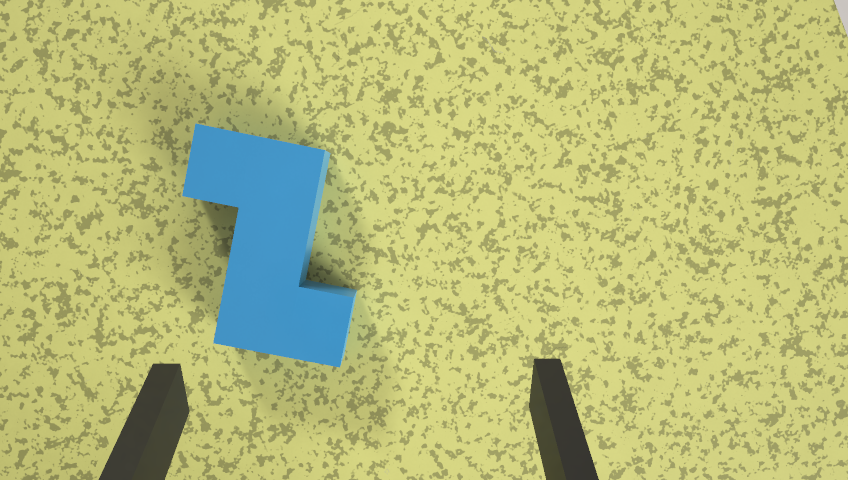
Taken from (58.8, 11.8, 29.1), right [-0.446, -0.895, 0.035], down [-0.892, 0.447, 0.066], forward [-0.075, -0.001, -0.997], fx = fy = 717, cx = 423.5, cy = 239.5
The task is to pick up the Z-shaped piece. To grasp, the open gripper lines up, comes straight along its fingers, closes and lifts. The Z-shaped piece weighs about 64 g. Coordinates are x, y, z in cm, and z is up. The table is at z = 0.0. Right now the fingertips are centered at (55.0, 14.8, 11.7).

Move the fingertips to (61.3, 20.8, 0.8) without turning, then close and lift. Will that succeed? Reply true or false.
false

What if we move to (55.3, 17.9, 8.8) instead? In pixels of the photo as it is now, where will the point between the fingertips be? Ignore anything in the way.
(264, 398)

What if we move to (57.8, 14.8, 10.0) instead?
(314, 274)

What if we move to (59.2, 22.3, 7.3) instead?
(83, 335)
